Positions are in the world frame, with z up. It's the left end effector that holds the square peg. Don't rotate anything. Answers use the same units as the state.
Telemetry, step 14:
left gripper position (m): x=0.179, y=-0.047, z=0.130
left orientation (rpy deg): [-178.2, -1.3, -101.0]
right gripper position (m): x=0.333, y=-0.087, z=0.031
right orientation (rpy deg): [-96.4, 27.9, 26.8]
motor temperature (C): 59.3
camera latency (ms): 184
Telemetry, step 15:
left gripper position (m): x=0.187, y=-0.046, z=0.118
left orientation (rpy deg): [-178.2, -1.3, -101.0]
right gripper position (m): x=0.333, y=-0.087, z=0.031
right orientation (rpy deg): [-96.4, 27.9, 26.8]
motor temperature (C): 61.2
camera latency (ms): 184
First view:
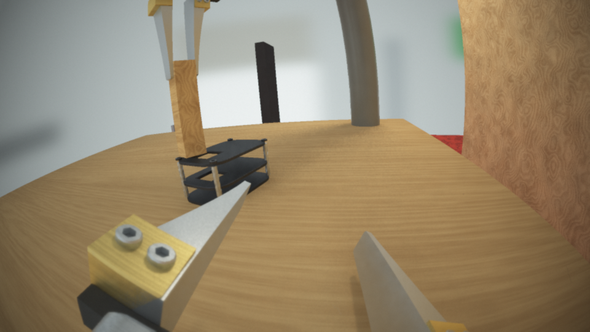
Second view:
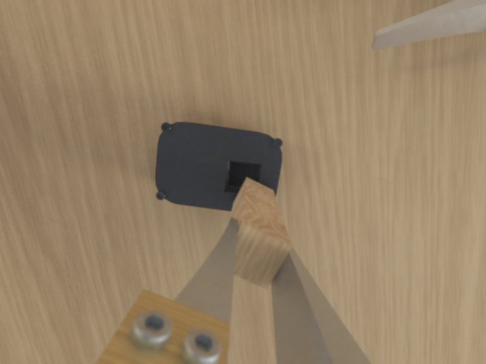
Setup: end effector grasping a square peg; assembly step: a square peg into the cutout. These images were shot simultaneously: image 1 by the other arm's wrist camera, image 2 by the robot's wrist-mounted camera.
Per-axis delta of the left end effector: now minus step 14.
x=0.008, y=0.001, z=-0.012
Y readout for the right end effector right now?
-0.087
